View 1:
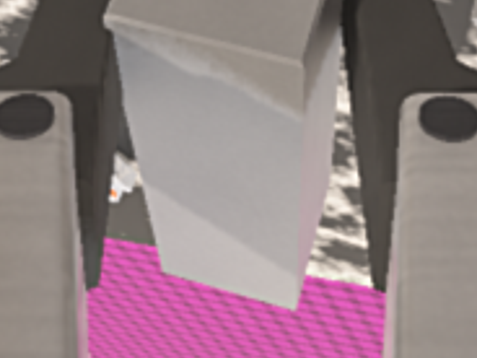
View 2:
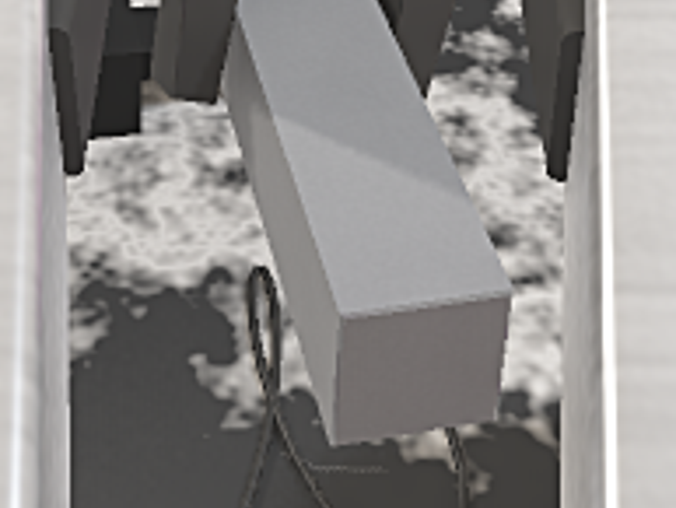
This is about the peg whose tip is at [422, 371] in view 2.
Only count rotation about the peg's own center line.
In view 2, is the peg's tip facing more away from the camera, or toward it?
toward

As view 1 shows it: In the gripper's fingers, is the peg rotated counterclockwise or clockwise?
clockwise
